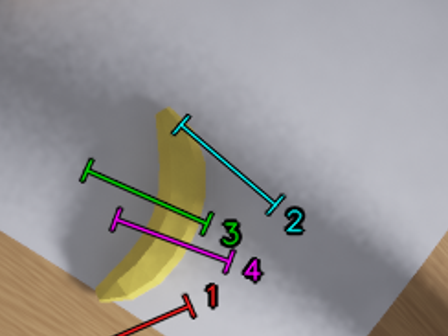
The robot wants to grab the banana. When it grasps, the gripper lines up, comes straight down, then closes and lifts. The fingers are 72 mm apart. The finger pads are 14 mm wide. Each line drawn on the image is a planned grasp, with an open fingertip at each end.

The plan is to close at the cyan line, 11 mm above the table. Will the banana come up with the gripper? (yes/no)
no
